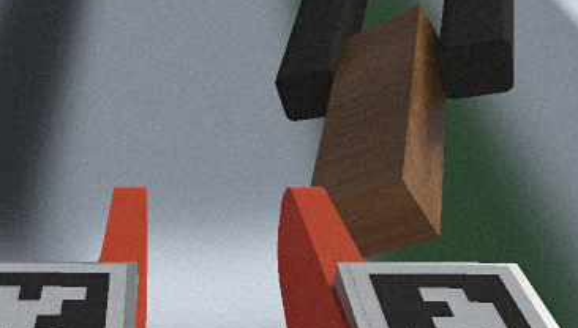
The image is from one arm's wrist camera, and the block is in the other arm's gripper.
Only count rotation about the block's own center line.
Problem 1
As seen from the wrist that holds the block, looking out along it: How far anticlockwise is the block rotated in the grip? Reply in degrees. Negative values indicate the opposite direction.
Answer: -16
